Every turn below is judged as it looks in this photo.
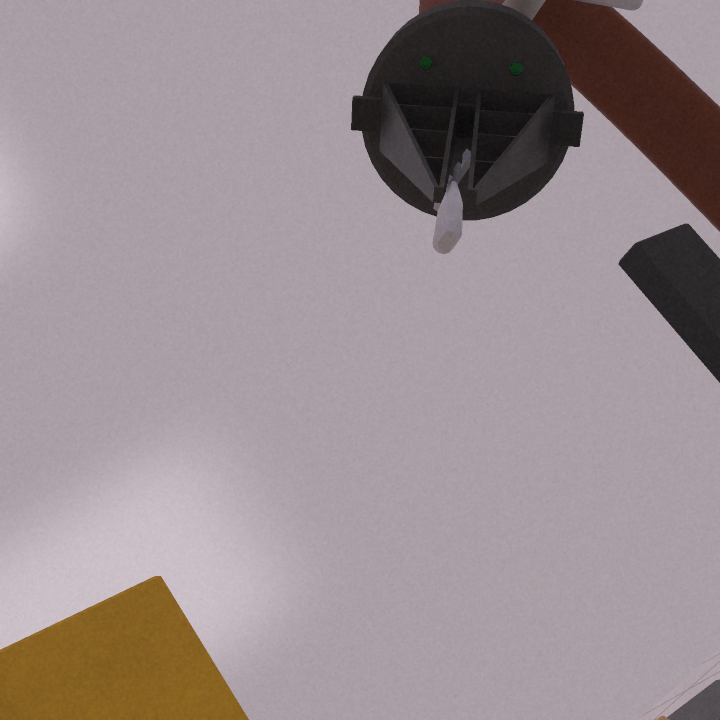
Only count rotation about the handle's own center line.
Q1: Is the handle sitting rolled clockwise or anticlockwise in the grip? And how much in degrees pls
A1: 30° clockwise

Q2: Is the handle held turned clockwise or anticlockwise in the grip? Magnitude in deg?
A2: 30° clockwise

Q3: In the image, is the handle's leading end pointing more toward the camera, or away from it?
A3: Toward
